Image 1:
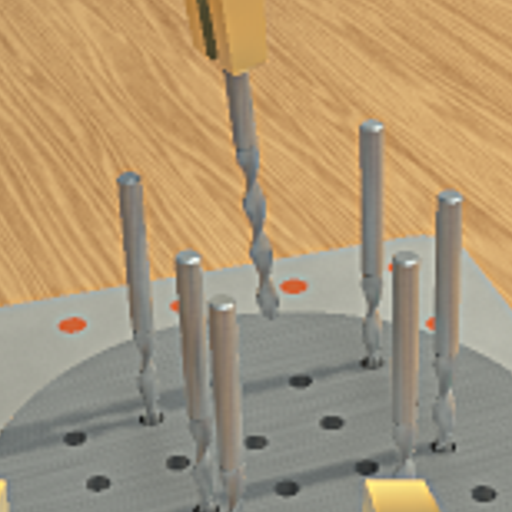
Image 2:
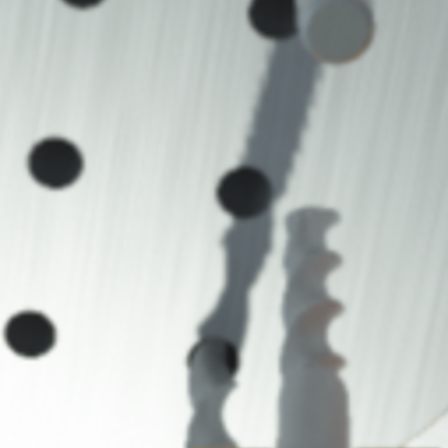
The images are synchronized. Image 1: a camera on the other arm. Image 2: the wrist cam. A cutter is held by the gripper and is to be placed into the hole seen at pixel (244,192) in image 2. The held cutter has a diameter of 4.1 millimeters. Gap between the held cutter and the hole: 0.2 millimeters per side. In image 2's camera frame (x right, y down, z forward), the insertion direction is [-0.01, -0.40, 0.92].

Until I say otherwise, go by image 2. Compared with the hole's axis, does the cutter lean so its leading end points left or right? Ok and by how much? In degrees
1.4° right
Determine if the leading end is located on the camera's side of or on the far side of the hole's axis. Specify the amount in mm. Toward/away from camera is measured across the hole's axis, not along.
3.0 mm to the camera's side
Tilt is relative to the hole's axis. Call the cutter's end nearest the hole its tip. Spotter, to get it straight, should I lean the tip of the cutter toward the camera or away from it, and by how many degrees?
Toward the camera, 5.9°
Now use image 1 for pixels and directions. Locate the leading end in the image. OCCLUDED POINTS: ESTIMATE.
(269,315)
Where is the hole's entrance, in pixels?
(300,381)
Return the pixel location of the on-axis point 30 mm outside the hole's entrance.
(295,240)
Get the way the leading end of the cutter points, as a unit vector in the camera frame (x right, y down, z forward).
[0.15, 0.78, 0.61]
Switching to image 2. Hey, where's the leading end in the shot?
(312,218)
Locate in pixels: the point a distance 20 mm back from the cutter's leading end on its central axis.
(313,307)
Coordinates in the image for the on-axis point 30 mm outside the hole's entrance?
(245,361)
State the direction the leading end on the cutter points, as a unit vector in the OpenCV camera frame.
[0.01, -0.31, 0.95]
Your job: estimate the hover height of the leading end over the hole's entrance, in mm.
13.2
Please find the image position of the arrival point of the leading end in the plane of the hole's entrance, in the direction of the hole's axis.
(307,153)
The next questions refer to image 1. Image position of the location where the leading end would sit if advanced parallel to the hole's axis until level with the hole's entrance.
(271,374)
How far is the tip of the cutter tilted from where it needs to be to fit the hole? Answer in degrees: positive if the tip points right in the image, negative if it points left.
+4.2°
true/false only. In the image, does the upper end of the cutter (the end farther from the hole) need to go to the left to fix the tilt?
false
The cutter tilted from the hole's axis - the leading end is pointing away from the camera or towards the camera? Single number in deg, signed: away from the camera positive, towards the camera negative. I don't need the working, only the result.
4.4
